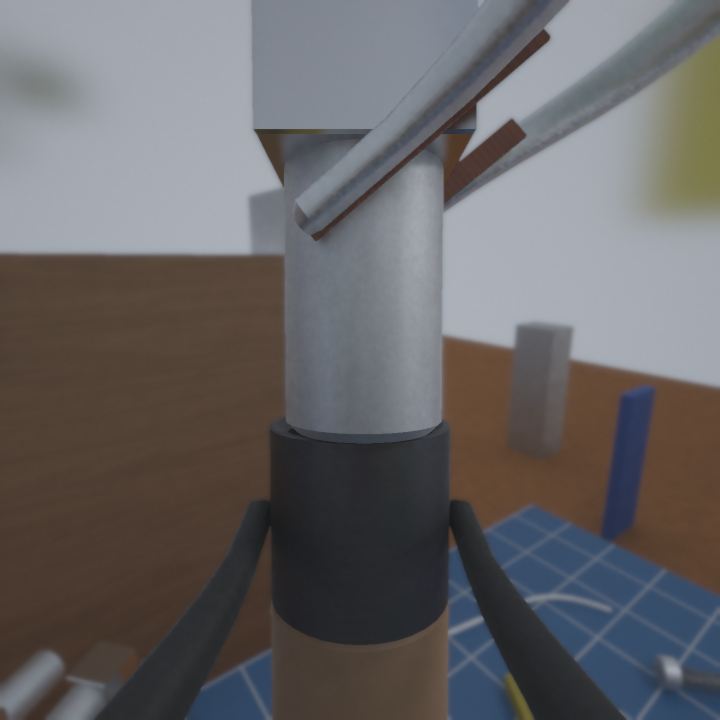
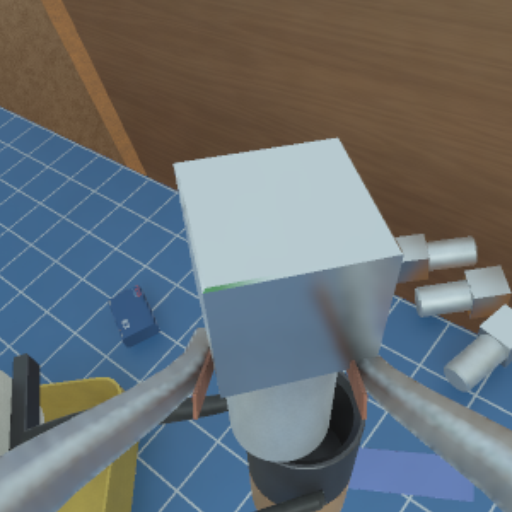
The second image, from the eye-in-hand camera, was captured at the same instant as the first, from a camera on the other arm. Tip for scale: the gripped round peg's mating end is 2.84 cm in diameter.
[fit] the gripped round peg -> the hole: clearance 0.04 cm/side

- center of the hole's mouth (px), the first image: (360, 421)
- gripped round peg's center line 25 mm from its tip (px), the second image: (279, 371)
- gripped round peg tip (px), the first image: (363, 428)
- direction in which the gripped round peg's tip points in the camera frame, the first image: [0.00, 1.00, 0.04]
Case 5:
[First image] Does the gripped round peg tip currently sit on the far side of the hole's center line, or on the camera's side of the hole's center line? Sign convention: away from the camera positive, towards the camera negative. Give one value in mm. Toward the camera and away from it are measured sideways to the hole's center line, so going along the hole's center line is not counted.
-7.4
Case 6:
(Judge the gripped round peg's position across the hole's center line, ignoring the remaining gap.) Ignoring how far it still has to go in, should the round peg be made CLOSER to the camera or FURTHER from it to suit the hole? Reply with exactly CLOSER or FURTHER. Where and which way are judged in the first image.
FURTHER
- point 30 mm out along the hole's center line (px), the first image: (360, 271)
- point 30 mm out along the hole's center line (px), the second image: (308, 351)
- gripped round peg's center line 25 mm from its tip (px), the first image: (363, 292)
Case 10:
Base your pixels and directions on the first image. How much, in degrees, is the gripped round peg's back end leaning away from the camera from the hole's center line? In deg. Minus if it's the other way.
0
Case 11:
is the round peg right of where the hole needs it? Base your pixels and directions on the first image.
yes
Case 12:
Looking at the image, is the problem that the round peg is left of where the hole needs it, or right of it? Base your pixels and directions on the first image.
It's right of it.
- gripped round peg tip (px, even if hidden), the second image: (279, 417)
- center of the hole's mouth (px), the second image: (304, 409)
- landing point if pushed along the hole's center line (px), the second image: (279, 417)
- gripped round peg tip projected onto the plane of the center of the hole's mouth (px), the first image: (363, 428)
